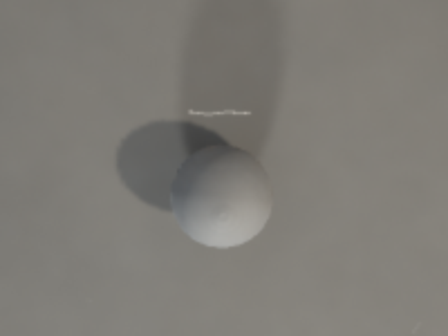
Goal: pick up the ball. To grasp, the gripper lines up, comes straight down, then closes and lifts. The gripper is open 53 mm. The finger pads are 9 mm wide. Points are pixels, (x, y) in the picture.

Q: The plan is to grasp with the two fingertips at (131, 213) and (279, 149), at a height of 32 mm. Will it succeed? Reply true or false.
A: false
